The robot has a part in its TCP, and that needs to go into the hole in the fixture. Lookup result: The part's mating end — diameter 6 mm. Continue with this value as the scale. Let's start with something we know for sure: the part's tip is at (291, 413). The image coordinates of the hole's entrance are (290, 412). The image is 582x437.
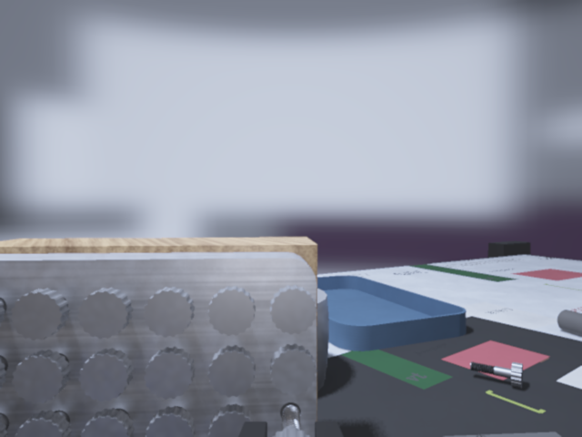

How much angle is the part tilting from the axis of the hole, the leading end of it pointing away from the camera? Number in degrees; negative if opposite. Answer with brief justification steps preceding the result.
If it were straight, the part would be seen about 27° from end-on
It's seen about 25° from end-on
Its rear end leans 27 - 25 = 2° towards the camera, so its leading end points away from the camera
=> +2
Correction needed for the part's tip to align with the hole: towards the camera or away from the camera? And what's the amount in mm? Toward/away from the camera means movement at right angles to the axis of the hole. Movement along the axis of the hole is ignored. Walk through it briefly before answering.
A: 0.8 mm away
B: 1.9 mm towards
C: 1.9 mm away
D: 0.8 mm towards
Leading end at (291, 413), hole at (290, 412)
Gap along the axis ≈ 2.3 mm
Pushed straight in, it lands at (290, 410)
Its miss has a component of 2.2 px towards the camera
Scale that way ≈ 2.88 px/mm
Offset = 2.2 / 2.88 = 0.8 mm
=> A
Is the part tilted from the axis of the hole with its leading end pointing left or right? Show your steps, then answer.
Leading end at (291, 413)
10 mm back along its center line: (291, 428)
If it were straight, that would be at (293, 430)
The difference has a component of 2.2 px left
At about 3.24 px/mm, that's 2.2 / 3.24 = 0.7 mm
Its rear end leans asin(0.7 / 10) = 4° that way, so its leading end points right
=> Right
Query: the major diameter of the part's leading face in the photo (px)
17 px
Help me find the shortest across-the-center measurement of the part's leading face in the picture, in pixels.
17 px
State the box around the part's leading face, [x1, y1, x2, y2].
[282, 405, 299, 422]
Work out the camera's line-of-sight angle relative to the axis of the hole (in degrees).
27°
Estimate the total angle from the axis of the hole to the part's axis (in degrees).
5°
